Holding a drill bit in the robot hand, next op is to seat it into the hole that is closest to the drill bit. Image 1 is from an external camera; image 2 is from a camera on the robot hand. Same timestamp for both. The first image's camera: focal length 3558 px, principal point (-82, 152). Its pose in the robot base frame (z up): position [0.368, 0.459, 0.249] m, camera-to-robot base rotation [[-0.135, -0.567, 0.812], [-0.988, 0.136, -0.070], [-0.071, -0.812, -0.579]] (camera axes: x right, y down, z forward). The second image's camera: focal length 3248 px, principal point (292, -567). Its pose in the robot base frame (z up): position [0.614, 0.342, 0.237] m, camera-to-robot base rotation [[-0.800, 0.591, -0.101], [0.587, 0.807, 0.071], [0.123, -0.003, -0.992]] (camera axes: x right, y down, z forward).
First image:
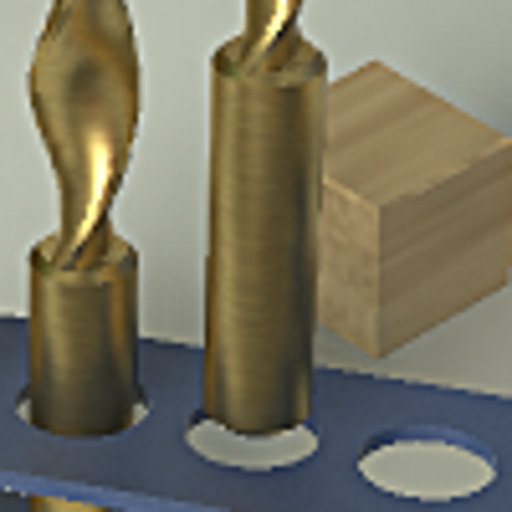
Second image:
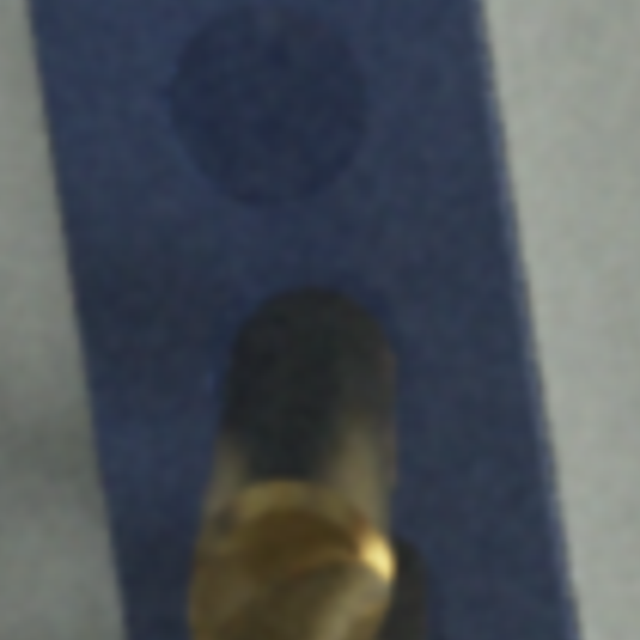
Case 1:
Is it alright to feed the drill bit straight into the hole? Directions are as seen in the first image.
Yes. It's lined up and straight, so slide it straight in.
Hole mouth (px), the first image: (252, 431)
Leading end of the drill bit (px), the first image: (257, 414)
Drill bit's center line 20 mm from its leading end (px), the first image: (263, 231)
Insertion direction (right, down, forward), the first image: [0.02, 0.89, 0.45]
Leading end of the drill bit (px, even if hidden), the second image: (311, 364)
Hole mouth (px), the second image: (306, 362)
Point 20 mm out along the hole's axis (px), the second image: (295, 466)
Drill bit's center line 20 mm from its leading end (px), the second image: (301, 468)
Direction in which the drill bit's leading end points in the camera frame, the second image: [0.04, -0.02, 1.00]
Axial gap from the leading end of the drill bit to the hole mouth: 2 mm
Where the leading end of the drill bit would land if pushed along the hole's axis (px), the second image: (313, 353)
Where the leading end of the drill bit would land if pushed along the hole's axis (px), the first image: (256, 435)
